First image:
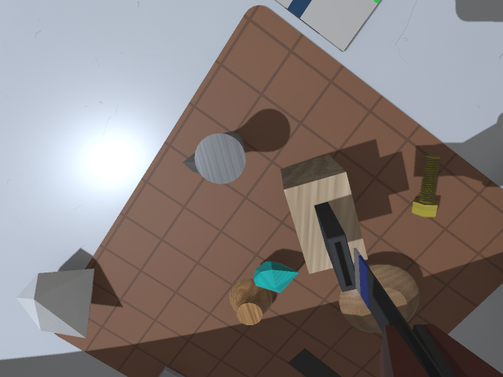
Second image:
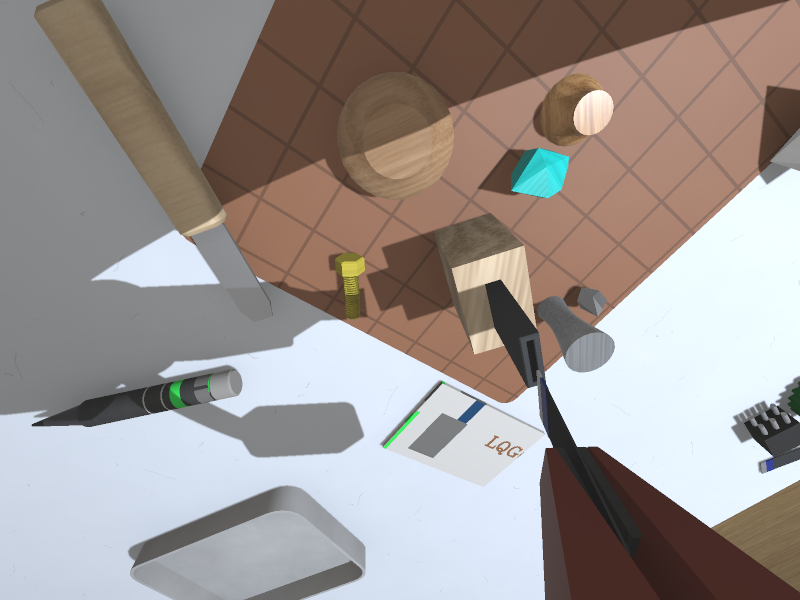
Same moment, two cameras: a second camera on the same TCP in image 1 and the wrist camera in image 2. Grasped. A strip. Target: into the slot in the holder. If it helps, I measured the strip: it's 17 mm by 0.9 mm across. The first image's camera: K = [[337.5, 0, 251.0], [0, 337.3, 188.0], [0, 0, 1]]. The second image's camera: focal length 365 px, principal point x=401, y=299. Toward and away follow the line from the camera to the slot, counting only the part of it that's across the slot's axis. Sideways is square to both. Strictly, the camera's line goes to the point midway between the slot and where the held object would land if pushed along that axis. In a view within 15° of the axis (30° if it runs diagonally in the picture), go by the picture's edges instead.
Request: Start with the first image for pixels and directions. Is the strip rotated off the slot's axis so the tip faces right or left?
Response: left
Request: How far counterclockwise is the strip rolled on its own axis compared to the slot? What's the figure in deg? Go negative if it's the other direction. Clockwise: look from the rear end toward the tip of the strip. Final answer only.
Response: -7
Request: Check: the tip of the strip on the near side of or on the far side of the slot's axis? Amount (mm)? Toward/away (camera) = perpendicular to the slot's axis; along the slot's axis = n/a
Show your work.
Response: The first image: tip at x=355, y=268, slot at x=344, y=264
The second image: tip at x=539, y=393, slot at x=533, y=362
Let g be the gap along the axis, d the offset away from the first image's camera, and s the offset to the right in the first image
s ≈ 3.1 mm
In the first image it looks 2.4 mm out along the axis: 0.51 g + 0.86 d - 0.02 s = 2.4
In the second image it looks 9.1 mm out along the axis: 0.71 g - 0.69 d - 0.09 s = 9.1
Solving: g = 10.1 mm, d = -3.2 mm
Answer: 3.2 mm to the near side
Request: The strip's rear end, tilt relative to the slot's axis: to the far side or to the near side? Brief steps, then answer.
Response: If it were straight, the strip would be seen about 32° from end-on
It's seen about 45° from end-on
Its rear end leans 45 - 32 = 13° to the far side, so its tip points to the near side
Answer: far side
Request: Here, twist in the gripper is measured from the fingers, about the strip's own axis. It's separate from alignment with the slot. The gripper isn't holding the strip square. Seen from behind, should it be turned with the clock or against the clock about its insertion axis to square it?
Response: It should be turned with the clock.
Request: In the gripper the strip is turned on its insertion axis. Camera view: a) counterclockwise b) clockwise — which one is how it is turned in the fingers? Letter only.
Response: a
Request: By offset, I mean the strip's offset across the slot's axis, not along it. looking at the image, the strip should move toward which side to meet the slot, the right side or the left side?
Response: the left side
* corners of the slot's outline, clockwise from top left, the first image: x=335, y=243, x=341, y=241, x=352, y=285, x=346, y=286
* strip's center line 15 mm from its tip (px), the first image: x=376, y=300
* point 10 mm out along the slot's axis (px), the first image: x=350, y=279
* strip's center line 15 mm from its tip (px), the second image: x=554, y=425
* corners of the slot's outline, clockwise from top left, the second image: x=526, y=342, x=533, y=340, x=539, y=381, x=533, y=382
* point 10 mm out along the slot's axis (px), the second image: x=546, y=383
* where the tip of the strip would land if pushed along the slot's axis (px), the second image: x=527, y=372
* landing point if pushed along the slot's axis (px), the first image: x=348, y=254
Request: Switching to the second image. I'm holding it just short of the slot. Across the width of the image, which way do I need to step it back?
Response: To the right.
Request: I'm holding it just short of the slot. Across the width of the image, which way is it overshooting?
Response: To the left.
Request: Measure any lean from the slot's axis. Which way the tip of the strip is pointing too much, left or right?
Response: It points too much to the right.
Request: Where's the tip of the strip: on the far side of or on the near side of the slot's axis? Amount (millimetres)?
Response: 2.7 mm to the far side
